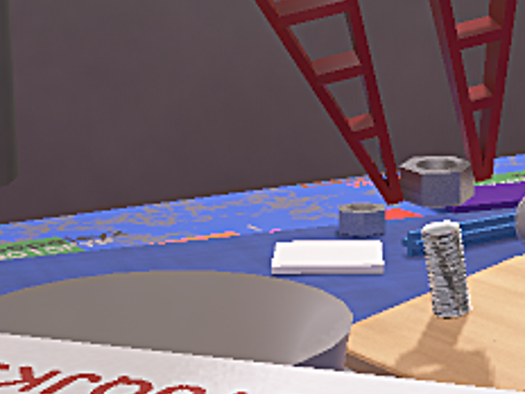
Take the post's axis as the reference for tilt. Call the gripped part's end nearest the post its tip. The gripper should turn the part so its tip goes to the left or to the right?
So the tip goes to the right.
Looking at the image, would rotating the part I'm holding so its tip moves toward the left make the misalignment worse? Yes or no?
Yes
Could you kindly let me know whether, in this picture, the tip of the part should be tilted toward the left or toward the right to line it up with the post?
The tip should be tilted toward the right.
